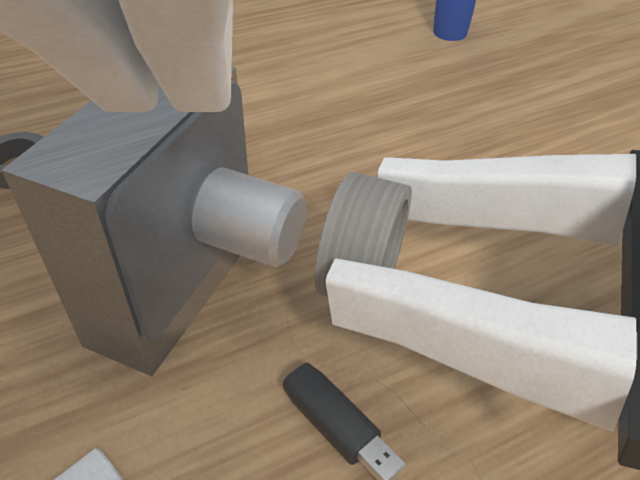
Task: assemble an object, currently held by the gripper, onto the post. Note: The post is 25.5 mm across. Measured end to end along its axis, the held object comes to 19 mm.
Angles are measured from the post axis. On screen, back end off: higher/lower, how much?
Higher, 2°
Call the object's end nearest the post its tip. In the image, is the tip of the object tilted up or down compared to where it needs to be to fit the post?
down
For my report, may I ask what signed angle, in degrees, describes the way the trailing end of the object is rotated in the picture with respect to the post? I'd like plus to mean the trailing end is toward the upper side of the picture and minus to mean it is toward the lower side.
+2°
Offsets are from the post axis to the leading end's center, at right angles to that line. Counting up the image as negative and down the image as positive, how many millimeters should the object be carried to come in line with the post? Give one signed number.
+3.5 mm
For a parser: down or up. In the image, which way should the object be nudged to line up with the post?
down
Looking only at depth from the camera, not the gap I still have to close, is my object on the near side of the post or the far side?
It's on the far side.
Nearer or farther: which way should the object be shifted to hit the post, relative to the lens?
Nearer
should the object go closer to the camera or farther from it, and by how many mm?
closer to the camera, 2.9 mm
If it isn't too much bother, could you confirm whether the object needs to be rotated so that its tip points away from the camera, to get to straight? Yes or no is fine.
Yes
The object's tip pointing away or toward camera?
toward
